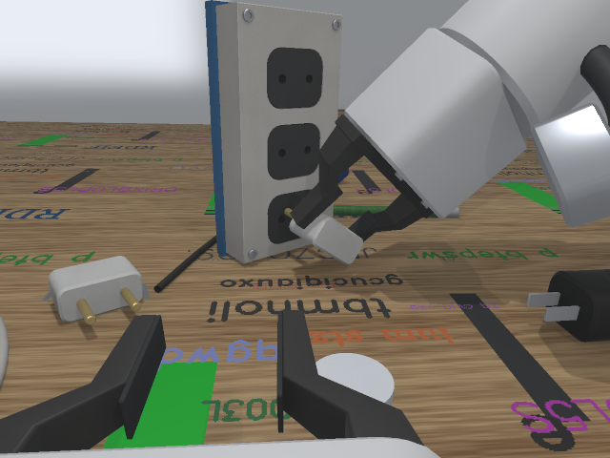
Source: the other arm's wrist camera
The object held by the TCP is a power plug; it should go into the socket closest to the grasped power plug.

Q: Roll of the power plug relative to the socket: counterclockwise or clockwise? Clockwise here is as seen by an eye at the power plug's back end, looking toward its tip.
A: Clockwise
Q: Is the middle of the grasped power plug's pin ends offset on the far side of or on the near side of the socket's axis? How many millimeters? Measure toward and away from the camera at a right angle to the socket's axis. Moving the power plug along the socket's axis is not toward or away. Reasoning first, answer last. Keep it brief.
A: Tip at (296, 217), socket at (294, 216)
Gap along the axis ≈ 0.5 mm
Pushed straight in, it lands at (296, 217)
Its miss has a component of 2.4 px to the far side
Scale that way ≈ 1.2 px/mm
Offset = 2.4 / 1.2 = 2.0 mm
=> Far side, 2.0 mm
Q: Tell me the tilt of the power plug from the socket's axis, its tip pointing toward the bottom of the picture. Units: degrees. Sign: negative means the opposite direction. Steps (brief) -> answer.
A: Tip at (296, 217)
30 mm back along its center line: (326, 234)
If it were straight, that would be at (329, 231)
The difference has a component of 4.1 px toward the bottom of the picture
At about 1.75 px/mm, that's 4.1 / 1.75 = 2.3 mm
Its back end leans asin(2.3 / 30) = 4° that way, so its tip points toward the top of the picture
=> -4
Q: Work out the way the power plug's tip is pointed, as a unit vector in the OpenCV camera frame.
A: [-0.57, -0.34, 0.74]
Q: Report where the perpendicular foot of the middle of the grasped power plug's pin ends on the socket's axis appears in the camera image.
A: (294, 216)
